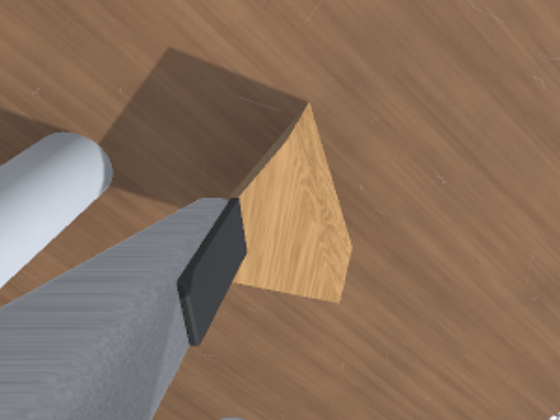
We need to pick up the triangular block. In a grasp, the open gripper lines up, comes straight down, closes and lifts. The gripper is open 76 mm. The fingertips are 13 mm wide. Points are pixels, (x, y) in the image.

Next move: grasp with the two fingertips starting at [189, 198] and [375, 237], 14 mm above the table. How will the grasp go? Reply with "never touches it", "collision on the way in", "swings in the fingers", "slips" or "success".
success
